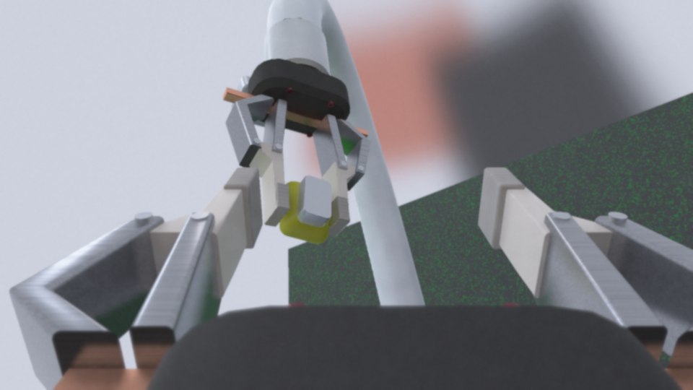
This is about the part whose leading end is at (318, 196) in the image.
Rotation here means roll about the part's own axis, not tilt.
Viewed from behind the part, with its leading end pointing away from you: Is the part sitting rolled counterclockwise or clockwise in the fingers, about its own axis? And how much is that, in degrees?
6° counterclockwise

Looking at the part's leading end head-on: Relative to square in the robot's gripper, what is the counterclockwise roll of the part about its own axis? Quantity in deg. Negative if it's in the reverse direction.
-6

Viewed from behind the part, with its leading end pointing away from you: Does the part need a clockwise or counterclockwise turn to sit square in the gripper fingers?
clockwise

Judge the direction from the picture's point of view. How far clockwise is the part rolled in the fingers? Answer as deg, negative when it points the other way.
6
